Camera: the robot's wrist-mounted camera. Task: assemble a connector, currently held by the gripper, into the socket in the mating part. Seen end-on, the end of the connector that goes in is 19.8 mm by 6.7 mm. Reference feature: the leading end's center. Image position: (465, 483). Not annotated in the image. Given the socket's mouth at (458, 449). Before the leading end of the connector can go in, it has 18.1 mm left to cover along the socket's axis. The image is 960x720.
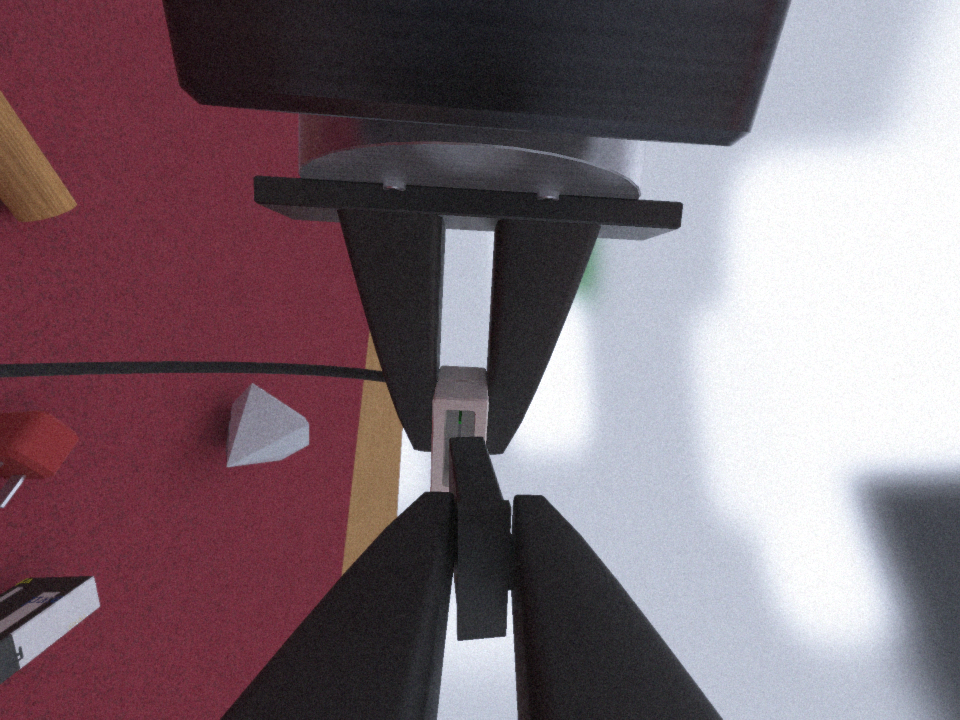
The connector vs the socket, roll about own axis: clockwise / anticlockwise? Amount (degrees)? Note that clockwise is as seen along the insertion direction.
2° anticlockwise
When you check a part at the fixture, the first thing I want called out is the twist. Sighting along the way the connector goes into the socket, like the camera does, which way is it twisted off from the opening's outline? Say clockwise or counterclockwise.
counterclockwise
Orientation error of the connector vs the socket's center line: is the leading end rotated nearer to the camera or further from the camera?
Further
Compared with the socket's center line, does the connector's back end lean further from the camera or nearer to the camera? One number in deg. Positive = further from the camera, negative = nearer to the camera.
-3
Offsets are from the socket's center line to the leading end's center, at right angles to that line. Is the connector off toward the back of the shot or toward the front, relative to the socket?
Toward the front
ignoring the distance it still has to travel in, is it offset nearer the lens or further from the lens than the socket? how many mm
nearer the lens, 2.8 mm
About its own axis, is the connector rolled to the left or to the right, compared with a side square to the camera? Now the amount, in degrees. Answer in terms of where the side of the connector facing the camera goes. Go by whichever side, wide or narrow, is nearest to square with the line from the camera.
10° right
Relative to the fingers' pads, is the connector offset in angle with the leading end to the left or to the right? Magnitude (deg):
9° left
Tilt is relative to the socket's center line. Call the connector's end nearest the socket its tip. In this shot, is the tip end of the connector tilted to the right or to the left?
It's tilted to the left.
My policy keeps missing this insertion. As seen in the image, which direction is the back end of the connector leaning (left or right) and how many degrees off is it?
Right, 6 degrees
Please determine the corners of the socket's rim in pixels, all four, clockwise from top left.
(444, 409), (475, 411), (471, 487), (441, 486)
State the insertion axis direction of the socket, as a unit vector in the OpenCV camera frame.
[-0.01, -0.30, 0.95]
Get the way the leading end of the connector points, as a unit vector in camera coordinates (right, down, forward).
[-0.13, -0.25, 0.96]
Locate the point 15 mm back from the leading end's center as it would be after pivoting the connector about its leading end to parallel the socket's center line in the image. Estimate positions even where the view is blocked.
(464, 536)
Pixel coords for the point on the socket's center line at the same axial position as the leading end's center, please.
(455, 495)
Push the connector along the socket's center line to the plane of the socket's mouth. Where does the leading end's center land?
(467, 439)
